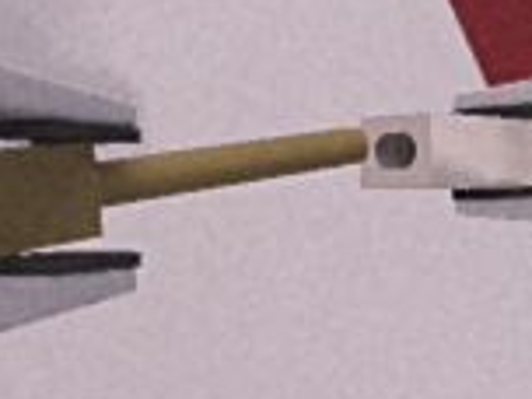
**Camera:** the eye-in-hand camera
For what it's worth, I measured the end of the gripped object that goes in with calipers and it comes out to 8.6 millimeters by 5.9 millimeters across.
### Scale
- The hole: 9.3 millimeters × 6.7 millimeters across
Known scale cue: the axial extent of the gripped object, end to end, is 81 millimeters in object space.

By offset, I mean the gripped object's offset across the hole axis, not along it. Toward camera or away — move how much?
5 mm away from the camera.
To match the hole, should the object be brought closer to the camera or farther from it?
Farther
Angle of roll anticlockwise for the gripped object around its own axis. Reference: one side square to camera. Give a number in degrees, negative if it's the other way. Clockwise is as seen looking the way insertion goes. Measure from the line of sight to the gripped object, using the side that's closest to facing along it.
-5
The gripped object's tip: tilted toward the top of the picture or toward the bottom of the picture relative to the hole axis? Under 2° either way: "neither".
up
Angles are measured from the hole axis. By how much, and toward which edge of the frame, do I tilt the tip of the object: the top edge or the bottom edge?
7° toward the bottom edge
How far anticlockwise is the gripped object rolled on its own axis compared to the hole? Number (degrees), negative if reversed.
-1
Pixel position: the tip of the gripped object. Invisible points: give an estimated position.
(349, 145)
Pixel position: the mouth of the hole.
(395, 151)
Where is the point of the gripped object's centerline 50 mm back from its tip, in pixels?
(110, 182)
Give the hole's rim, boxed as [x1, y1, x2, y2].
[374, 131, 416, 170]
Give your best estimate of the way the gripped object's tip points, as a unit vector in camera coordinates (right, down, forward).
[0.64, -0.13, 0.76]
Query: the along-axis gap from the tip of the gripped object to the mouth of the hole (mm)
19 mm
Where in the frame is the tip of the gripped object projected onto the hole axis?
(327, 148)
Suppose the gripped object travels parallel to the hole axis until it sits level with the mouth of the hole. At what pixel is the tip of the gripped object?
(416, 149)
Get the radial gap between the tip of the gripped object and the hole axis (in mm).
5 mm
